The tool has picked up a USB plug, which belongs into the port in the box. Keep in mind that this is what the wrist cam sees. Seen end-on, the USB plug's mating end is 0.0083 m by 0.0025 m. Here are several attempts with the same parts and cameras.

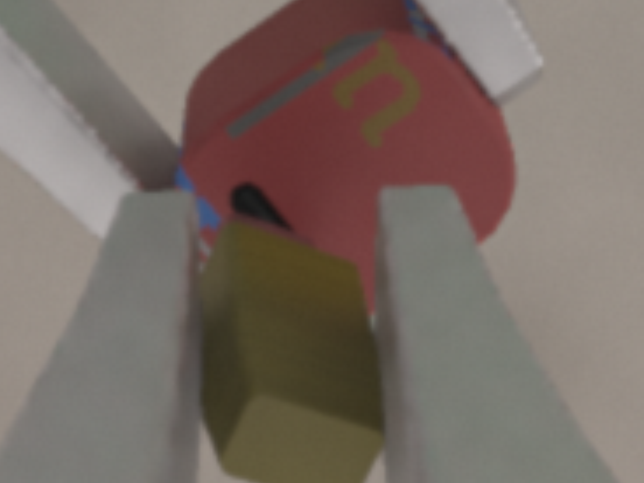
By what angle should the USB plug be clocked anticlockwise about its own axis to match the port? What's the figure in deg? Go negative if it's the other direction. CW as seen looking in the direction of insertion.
-31.2
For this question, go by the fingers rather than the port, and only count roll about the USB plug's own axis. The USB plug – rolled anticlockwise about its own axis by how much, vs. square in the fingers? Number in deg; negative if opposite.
-24.0
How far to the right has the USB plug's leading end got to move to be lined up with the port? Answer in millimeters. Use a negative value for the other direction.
0.1
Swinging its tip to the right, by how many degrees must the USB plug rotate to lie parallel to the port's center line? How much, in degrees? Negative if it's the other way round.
4.2
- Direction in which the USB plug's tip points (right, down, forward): [-0.04, -0.49, 0.87]

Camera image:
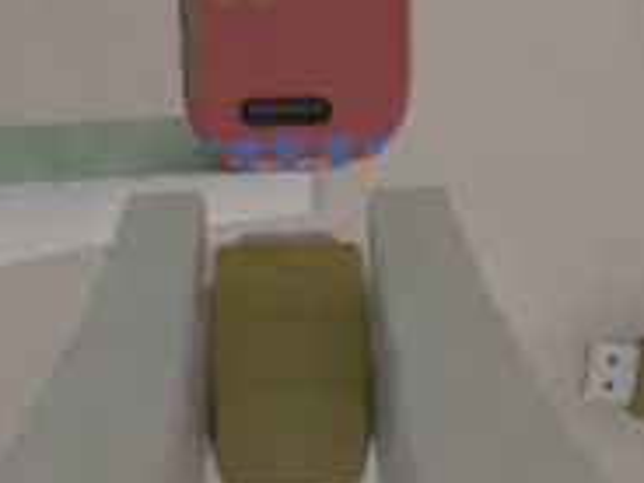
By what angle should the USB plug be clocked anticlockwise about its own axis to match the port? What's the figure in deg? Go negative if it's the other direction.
0.0
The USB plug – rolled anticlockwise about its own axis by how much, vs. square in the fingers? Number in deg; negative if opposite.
0.0
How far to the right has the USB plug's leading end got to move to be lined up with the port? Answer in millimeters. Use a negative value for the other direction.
0.0
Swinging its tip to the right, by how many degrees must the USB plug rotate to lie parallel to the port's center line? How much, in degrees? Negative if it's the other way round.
0.0
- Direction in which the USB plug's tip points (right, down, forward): [0.04, -0.46, 0.89]

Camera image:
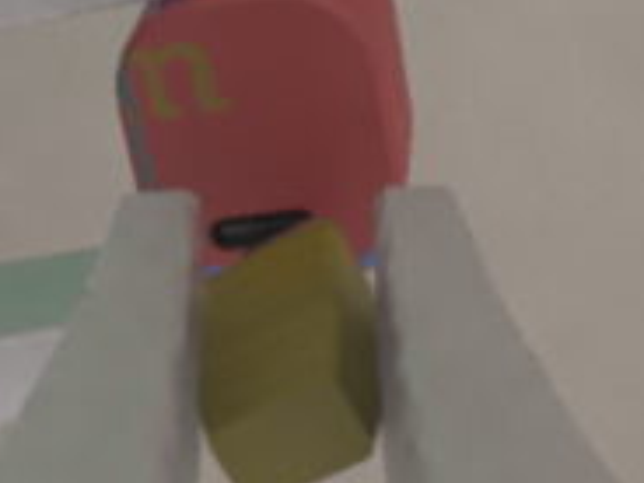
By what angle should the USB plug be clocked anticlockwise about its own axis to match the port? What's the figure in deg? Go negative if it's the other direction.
-18.1
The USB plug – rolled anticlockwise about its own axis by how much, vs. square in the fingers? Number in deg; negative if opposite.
27.6
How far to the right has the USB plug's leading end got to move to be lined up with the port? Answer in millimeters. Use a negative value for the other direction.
-2.2
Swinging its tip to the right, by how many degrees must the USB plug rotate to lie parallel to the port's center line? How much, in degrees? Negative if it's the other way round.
5.6
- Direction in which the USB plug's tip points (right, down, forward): [0.04, -0.46, 0.89]

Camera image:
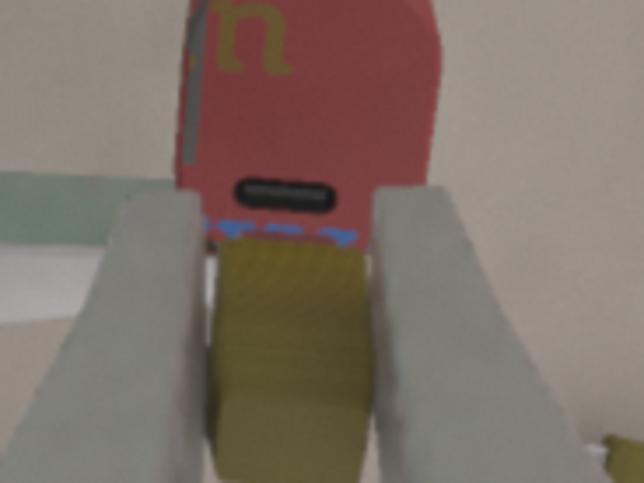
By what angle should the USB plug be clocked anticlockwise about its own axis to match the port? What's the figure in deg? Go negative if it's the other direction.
0.0
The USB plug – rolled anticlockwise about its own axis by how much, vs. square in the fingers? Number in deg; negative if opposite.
-6.4
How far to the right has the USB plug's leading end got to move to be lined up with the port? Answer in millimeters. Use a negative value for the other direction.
-0.1
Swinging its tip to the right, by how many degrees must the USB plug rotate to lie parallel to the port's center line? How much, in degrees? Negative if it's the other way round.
0.2
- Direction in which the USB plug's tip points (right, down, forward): [0.04, -0.46, 0.89]

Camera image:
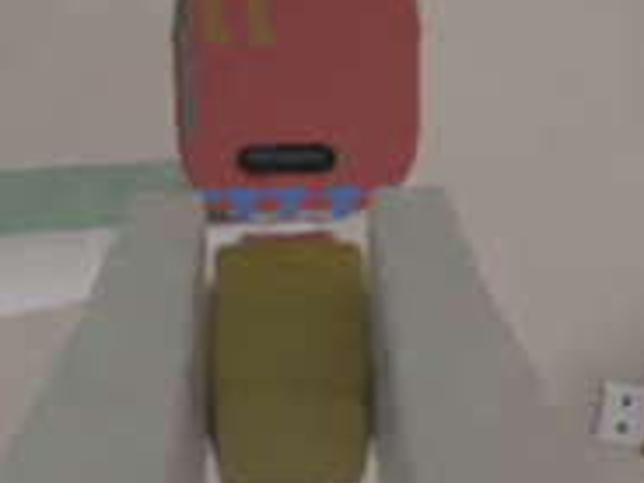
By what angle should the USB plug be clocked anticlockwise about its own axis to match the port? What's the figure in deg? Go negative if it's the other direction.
0.0
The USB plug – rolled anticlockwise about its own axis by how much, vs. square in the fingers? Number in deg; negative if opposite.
0.0
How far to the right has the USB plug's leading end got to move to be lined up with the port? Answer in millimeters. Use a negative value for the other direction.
0.0
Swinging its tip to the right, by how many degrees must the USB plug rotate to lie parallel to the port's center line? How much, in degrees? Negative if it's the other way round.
0.0
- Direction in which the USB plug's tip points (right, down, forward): [0.04, -0.46, 0.89]

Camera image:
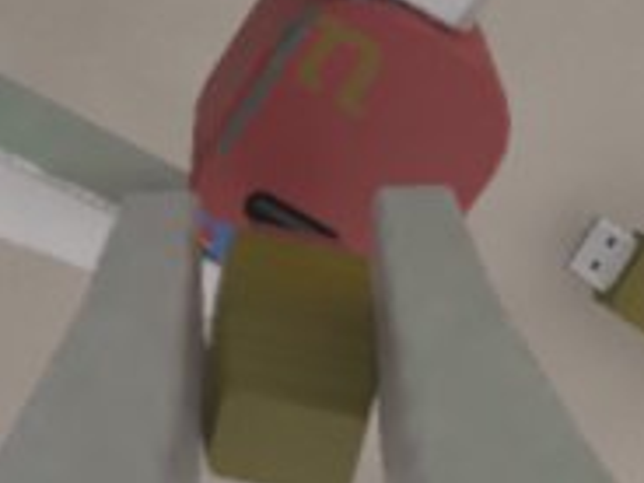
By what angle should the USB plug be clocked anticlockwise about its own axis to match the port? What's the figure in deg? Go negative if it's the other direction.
-19.9
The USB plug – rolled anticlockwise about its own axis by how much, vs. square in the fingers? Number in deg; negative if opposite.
-13.5
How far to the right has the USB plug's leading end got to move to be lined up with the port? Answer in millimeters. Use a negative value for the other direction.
-0.1
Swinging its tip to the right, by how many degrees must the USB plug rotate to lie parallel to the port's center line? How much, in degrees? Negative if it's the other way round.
-2.2
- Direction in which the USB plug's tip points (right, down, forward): [0.06, -0.47, 0.88]

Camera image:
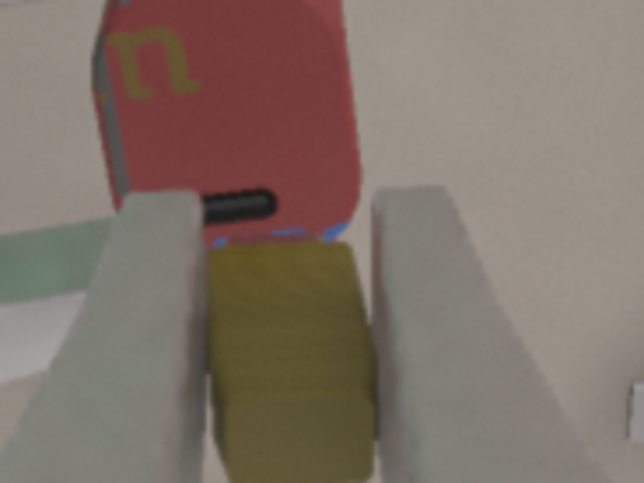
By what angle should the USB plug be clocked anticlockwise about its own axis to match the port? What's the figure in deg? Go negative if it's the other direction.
6.4
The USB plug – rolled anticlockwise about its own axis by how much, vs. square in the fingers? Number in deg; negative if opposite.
0.1
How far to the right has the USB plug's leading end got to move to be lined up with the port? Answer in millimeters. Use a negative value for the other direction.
-3.9
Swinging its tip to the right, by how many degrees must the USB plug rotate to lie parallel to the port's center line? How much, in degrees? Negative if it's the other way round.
3.0
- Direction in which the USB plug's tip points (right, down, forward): [-0.02, -0.45, 0.89]

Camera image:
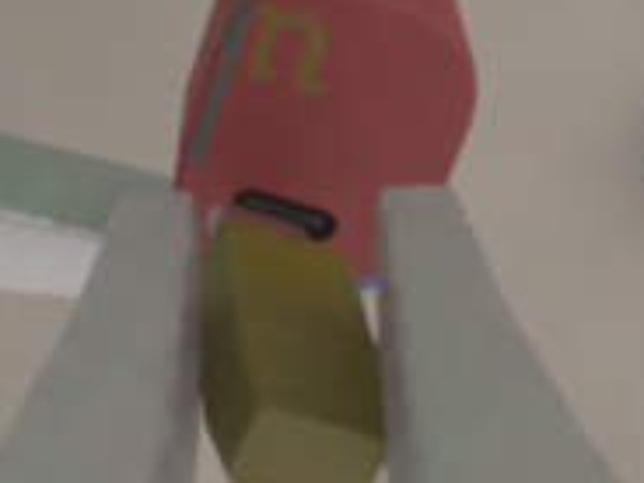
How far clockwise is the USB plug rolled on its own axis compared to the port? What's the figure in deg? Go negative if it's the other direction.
5.2
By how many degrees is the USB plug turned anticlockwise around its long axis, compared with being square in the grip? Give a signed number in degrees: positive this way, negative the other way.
-24.7
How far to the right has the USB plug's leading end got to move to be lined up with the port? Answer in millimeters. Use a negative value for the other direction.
2.1
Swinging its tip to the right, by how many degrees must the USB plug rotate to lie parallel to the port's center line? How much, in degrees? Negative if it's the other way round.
6.5
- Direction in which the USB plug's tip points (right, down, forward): [-0.08, -0.54, 0.84]
